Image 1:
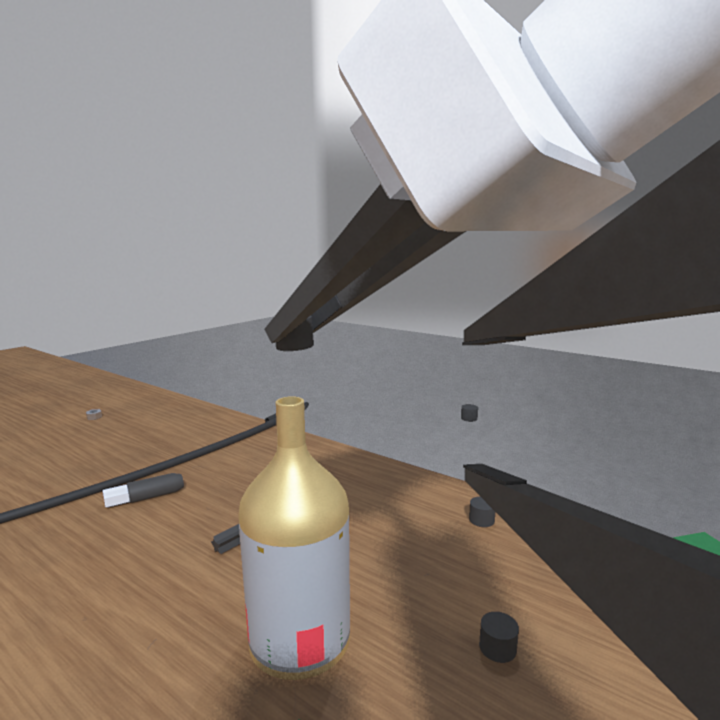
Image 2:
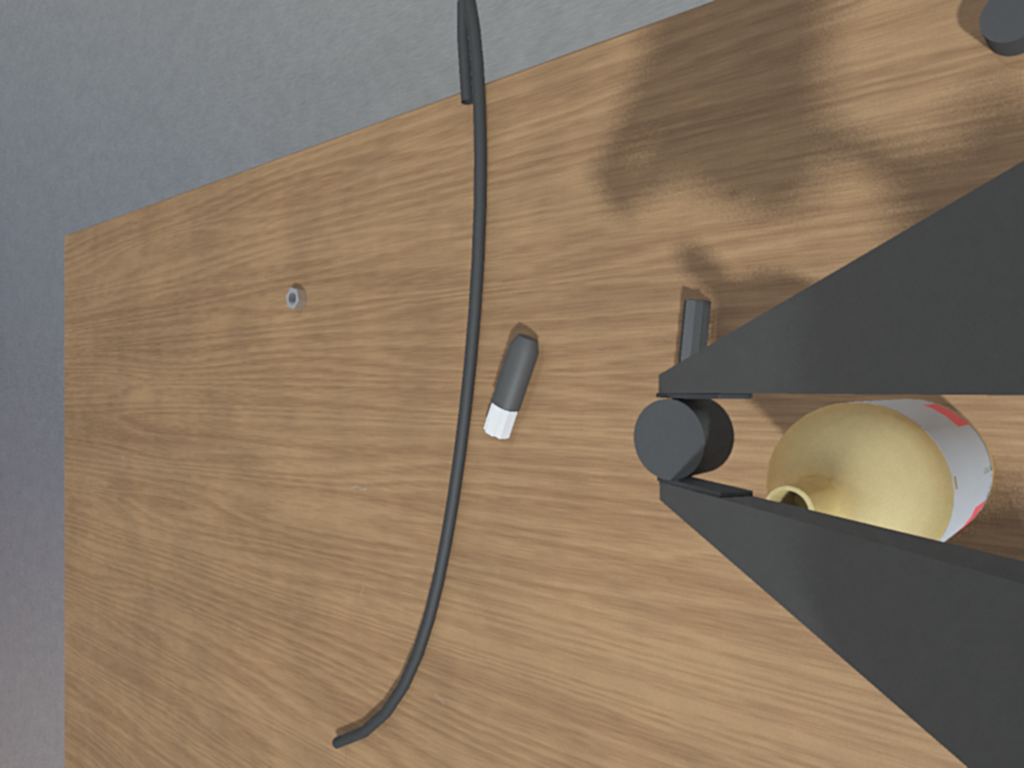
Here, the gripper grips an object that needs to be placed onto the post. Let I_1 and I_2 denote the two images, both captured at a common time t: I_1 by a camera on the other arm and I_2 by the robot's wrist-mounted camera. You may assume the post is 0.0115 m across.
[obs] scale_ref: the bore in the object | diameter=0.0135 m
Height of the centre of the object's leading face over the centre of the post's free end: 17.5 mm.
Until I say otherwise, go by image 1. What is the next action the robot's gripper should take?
Tilt the object's back end 4° right, pivoting on its leading end. Shift the object 3.2 mm left and 21.6 mm to the near side. Then slide it straight on.
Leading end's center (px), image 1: (295, 347)
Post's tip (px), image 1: (289, 400)
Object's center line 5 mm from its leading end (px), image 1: (294, 335)
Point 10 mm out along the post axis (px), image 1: (288, 377)
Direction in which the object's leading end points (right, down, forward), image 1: [0.06, 0.96, 0.27]
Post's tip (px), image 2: (787, 511)
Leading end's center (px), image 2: (699, 434)
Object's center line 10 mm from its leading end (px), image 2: (675, 438)
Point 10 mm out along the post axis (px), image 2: (770, 517)
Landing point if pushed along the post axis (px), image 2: (733, 430)
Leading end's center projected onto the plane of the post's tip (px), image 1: (296, 384)

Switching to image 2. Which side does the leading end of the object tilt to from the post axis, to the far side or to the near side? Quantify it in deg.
3° to the near side

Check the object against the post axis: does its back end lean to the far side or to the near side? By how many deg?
3° to the far side

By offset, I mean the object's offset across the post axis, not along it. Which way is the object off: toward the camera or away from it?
Away from the camera, 7.6 mm.

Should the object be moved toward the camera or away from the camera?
toward the camera
